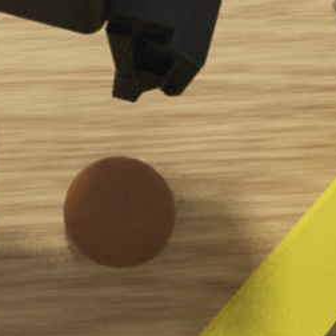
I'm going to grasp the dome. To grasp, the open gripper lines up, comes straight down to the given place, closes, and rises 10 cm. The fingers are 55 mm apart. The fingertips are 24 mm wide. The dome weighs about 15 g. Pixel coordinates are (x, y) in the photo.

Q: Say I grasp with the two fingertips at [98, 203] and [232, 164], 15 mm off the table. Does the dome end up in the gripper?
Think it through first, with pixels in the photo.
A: Way in: a finger hits the dome at [99, 201].
Answer: No.
